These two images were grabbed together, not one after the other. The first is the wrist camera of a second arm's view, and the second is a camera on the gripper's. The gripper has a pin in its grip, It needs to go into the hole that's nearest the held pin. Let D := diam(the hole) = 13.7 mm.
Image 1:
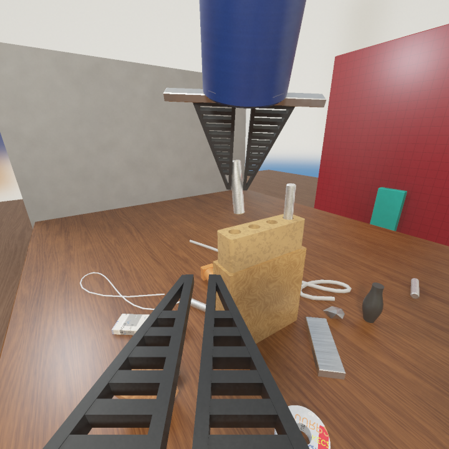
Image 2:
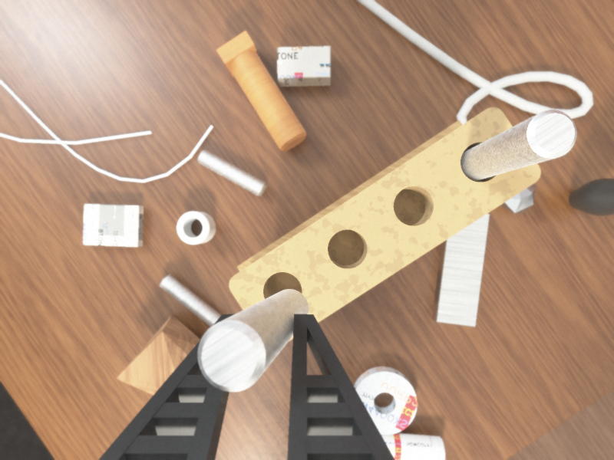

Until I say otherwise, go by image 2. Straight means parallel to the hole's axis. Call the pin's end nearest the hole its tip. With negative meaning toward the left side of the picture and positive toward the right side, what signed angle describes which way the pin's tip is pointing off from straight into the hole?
+5°
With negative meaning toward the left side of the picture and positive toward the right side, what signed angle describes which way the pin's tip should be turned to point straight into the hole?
-5°
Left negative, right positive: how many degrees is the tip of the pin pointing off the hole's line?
5°
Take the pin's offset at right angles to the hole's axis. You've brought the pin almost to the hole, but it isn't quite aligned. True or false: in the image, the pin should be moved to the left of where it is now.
True
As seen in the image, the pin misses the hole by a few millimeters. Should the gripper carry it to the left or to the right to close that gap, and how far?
To the left, 4.6 mm
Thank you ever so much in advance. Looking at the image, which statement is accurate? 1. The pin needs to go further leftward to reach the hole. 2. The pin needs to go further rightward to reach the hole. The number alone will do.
1
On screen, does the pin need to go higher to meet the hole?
Yes
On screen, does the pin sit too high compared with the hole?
No
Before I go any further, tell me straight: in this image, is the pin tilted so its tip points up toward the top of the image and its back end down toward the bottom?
No
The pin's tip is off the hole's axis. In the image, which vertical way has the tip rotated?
Down
